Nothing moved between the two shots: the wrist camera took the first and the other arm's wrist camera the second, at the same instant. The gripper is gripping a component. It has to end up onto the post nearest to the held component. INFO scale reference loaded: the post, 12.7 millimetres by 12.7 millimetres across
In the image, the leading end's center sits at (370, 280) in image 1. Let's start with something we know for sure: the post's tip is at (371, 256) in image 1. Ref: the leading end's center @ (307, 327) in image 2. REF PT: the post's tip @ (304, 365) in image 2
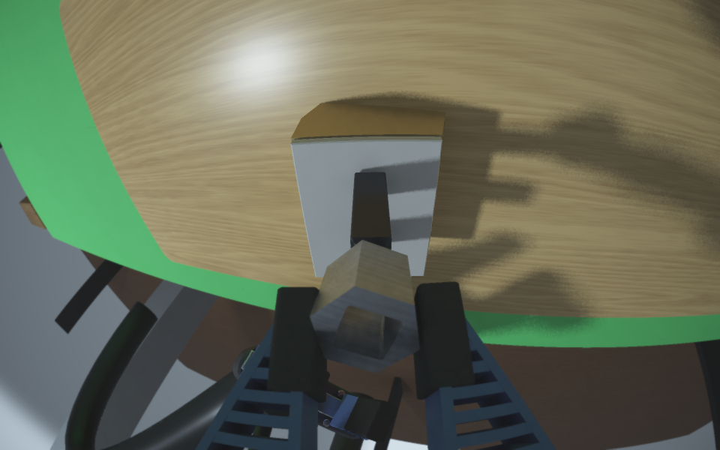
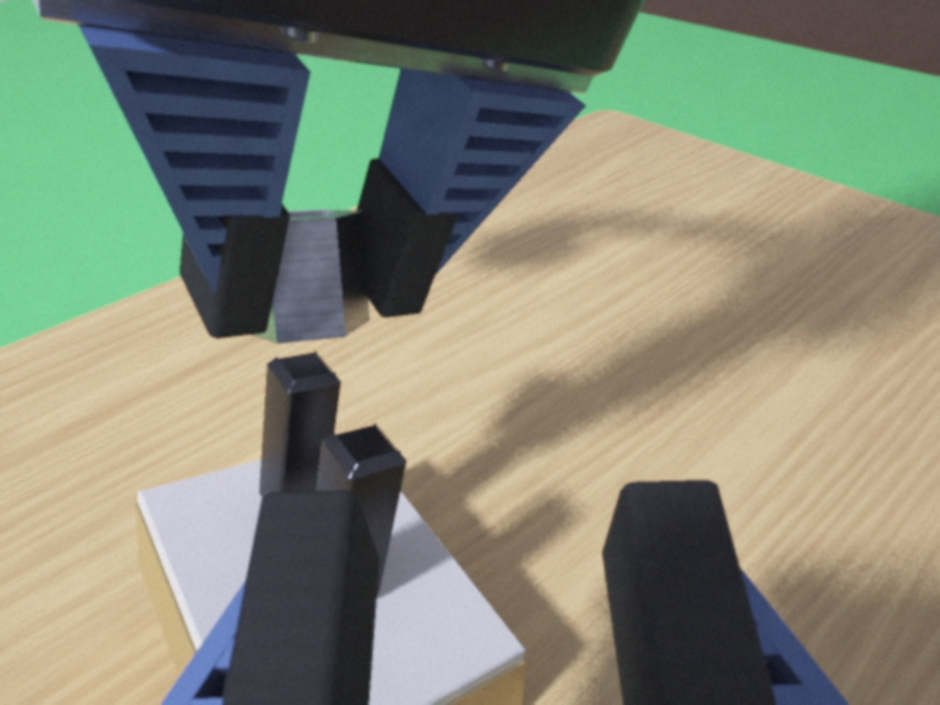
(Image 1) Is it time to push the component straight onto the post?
Not yet. Swing the component's rear end 2.5° right and 19.1° to the far side, pivoting on its leading end. Turn it 20.3° counterclockwise, as seen from its rear end. Then push it straight on.
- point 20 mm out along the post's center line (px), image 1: (371, 309)
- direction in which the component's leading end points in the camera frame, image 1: [0.07, -0.36, 0.93]
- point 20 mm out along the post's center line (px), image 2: (312, 284)
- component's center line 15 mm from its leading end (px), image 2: (300, 257)
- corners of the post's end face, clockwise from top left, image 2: (272, 356), (316, 349), (337, 373), (291, 382)
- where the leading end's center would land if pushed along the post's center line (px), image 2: (304, 365)
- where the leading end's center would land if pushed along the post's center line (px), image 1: (370, 256)
